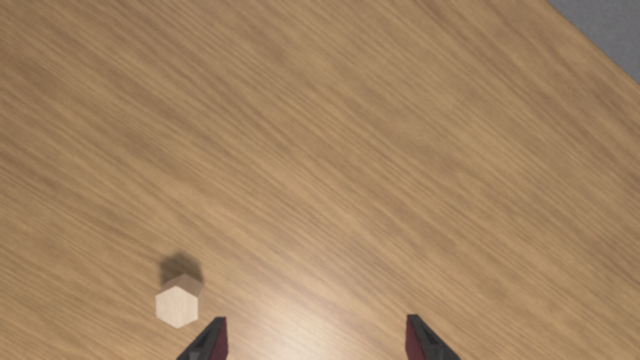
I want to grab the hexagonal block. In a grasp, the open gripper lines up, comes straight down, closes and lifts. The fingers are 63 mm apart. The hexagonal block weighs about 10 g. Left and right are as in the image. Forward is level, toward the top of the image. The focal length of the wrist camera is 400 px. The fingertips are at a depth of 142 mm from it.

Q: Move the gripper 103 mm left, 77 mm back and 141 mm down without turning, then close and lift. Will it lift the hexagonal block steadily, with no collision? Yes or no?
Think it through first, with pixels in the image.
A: Open fingertips: (133, 311) and (218, 310)
Their height above the table: 26 mm
Way in: clear.
Between the pads: nothing. They close 6 mm short of it.
Answer: No
